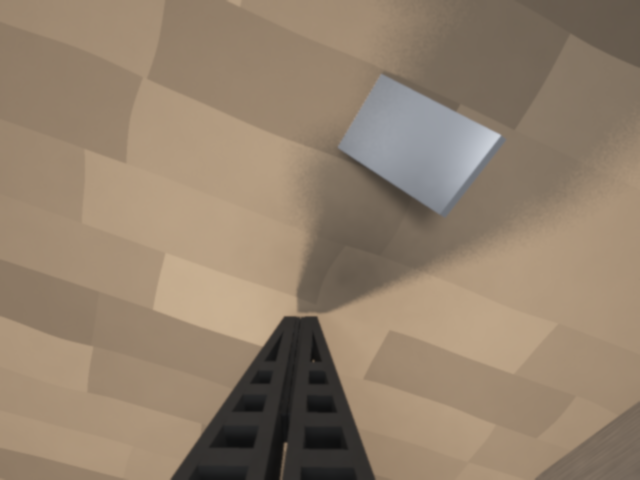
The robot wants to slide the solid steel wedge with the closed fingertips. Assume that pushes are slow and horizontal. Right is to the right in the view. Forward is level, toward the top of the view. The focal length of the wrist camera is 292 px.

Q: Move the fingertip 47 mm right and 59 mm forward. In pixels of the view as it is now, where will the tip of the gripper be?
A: (445, 172)

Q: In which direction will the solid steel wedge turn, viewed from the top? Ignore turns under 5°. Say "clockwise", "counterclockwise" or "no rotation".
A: counterclockwise
